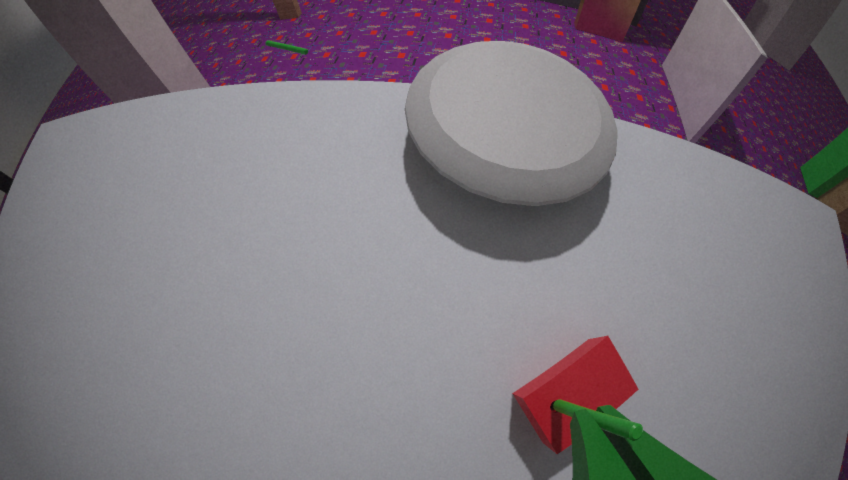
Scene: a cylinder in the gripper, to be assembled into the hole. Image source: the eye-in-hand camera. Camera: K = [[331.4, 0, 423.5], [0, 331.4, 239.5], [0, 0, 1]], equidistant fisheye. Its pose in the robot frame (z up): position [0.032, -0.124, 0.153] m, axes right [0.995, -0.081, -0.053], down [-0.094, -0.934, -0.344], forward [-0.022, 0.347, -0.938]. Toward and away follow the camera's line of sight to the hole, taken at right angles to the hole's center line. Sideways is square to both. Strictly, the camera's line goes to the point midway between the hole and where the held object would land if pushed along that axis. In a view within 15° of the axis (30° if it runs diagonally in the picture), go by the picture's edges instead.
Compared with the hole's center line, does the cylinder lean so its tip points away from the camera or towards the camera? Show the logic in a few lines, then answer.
Tip at (558, 405)
50 mm back along its center line: (631, 430)
If it were straight, that would be at (619, 426)
The difference has a component of 12.9 px away from the camera
At about 2.91 px/mm, that's 12.9 / 2.91 = 4.4 mm
Its tail end leans asin(4.4 / 50) = 5° that way, so its tip points towards the camera
So: towards

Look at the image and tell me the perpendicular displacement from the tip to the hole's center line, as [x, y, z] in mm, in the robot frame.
[-0.3, -0.8, 0.0]

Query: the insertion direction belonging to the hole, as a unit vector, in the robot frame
[0.00, 0.00, -1.00]

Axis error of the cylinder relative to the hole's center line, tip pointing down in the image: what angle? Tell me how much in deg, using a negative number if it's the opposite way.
0

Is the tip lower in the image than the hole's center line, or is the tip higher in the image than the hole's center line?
higher

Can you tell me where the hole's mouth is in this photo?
(556, 406)

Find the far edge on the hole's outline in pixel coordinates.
(561, 408)

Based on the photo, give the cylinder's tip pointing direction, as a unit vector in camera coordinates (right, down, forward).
[-0.03, 0.31, 0.95]

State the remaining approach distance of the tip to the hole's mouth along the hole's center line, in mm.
1.7 mm

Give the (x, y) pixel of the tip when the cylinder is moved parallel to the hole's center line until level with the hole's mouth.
(556, 404)
